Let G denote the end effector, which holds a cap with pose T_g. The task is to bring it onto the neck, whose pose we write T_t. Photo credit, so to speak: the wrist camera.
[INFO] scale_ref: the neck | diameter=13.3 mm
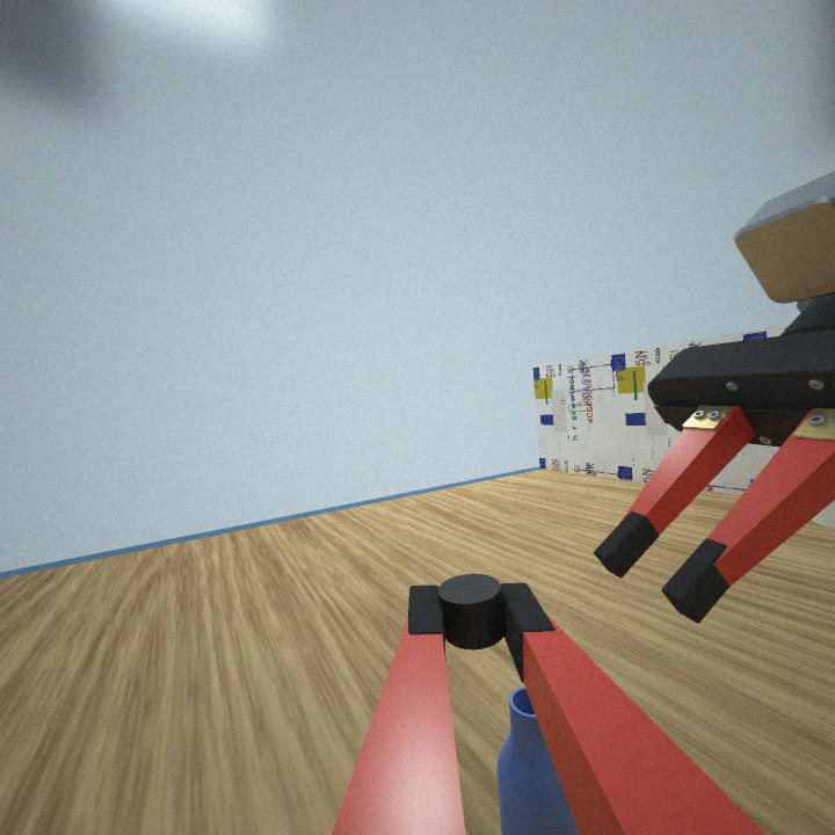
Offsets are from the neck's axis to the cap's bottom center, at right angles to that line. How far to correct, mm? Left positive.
-15 mm

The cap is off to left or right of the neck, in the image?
Left

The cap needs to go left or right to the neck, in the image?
Right

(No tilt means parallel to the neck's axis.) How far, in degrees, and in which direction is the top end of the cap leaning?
3° to the left

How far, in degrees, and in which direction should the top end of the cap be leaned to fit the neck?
3° to the right

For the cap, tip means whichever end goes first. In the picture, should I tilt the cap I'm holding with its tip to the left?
Yes

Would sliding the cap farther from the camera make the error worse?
No

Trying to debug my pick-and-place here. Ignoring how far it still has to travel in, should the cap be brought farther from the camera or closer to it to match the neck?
Farther
